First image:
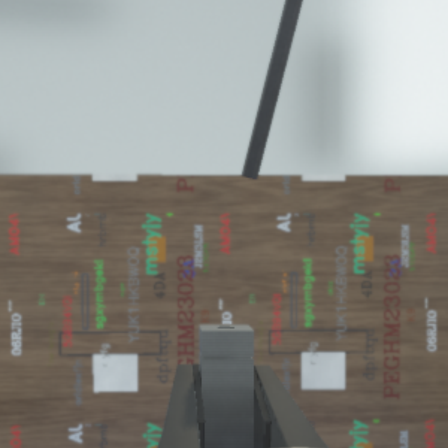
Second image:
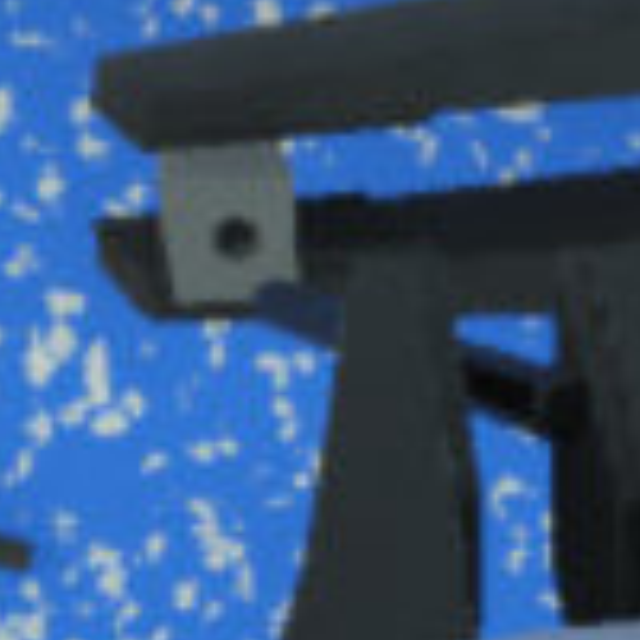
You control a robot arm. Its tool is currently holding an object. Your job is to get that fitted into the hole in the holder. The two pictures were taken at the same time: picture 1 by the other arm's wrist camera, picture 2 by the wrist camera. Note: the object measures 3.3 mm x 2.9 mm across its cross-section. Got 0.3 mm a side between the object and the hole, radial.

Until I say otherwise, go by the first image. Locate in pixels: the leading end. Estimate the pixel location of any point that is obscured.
(249, 177)
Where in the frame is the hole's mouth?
(225, 327)
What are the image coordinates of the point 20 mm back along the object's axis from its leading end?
(275, 74)
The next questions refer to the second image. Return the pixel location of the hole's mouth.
(236, 239)
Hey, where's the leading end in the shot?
(272, 302)
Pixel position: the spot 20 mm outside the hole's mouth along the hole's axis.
(262, 321)
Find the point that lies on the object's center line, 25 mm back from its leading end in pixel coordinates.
(360, 334)
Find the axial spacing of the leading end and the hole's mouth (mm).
29.5
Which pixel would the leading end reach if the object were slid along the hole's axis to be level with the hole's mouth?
(232, 184)
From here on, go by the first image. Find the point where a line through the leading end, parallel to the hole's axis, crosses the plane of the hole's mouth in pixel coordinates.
(248, 327)
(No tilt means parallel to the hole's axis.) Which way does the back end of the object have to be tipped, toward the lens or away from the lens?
Away from the lens
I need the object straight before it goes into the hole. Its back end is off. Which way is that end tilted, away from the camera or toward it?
Toward the camera.
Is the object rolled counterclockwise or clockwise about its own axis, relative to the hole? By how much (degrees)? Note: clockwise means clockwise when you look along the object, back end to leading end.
Unclear from this view: somewhere between 21.0° clockwise and 15.0° counterclockwise. I'd look again from closer, or from another side.
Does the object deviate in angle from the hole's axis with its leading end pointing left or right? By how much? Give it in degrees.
14.0° left
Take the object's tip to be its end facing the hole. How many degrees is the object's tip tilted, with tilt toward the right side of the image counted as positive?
-14.0°
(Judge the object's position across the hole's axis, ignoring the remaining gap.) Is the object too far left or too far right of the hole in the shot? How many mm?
Right, 4.5 mm
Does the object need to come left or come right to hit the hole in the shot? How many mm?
Left, 4.5 mm
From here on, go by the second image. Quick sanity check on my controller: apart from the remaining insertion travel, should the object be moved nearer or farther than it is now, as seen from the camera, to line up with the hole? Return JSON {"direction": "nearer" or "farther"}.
{"direction": "farther"}
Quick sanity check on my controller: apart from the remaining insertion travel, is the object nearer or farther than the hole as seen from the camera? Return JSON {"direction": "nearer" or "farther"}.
{"direction": "nearer"}
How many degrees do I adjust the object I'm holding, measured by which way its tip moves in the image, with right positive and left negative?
9.7°
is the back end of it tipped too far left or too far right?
right
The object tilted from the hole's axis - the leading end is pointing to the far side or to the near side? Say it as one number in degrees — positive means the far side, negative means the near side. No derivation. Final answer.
11.3
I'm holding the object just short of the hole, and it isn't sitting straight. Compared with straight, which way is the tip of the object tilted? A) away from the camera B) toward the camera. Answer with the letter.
A
